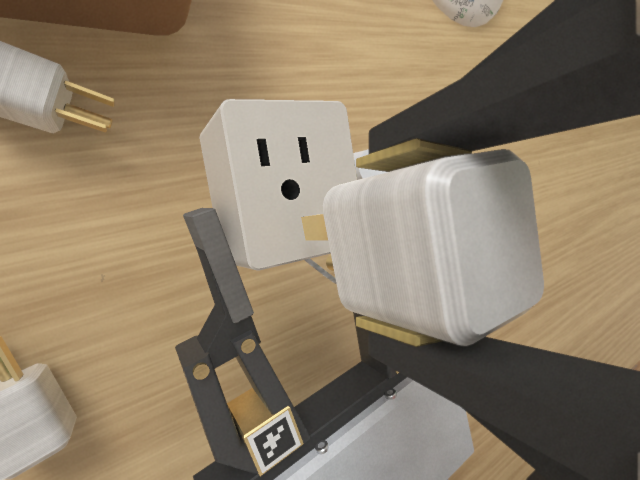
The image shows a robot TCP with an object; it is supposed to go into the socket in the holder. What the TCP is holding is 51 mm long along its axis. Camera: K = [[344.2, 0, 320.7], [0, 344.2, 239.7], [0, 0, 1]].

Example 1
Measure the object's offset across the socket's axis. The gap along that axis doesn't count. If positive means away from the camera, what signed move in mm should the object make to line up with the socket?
-4 mm

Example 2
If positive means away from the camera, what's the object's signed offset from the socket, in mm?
+4 mm

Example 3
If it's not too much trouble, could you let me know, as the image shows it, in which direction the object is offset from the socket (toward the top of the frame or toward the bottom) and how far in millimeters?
Toward the bottom of the frame, 22 mm

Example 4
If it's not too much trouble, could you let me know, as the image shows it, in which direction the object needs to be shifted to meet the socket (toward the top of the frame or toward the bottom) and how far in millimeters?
Toward the top of the frame, 22 mm

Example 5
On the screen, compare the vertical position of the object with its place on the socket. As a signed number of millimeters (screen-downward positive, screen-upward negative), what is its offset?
+22 mm

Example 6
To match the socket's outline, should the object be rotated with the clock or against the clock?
with

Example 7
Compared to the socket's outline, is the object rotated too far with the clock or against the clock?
against
